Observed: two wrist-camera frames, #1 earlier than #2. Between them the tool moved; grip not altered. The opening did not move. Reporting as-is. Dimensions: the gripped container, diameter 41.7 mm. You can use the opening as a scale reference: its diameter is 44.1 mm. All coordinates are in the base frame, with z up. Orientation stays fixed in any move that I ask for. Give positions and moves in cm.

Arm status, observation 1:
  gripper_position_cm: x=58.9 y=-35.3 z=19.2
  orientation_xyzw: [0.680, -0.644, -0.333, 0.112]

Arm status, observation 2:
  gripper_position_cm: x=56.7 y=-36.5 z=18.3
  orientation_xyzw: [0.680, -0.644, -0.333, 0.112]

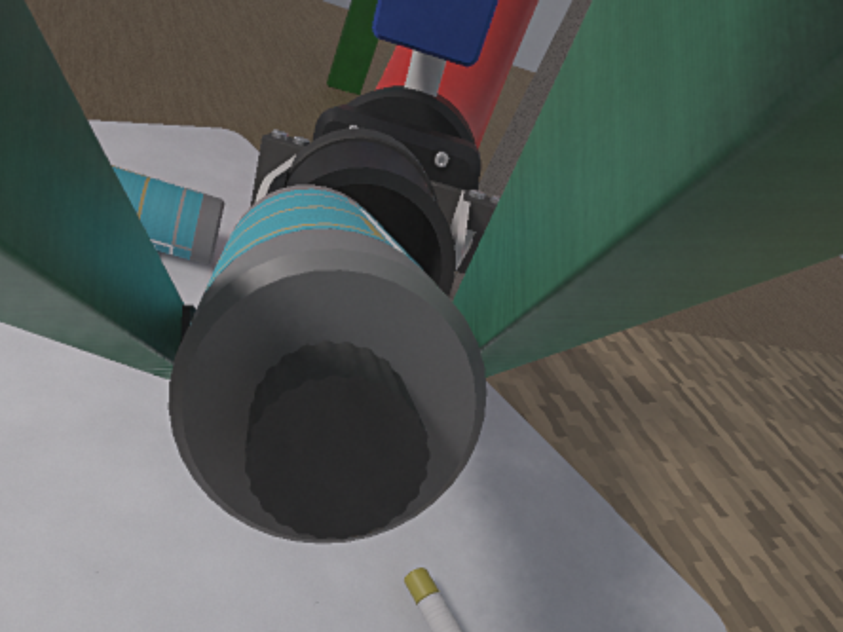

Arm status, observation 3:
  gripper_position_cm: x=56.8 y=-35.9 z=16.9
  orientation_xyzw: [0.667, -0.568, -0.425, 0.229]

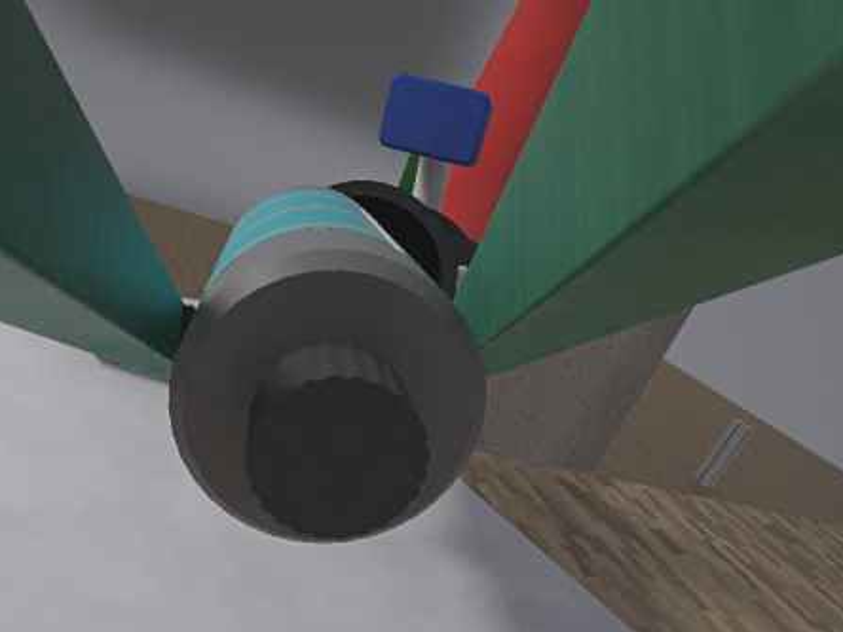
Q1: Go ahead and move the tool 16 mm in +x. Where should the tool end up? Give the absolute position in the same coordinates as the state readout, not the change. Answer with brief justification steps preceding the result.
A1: Now at x=56.8 y=-35.9 z=16.9
Move by x=1.6 y=0.0 z=0.0
x: 56.8 + 1.6 = 58.4
y: -35.9 + 0.0 = -35.9
z: 16.9 + 0.0 = 16.9
Answer: x=58.4 y=-35.9 z=16.9
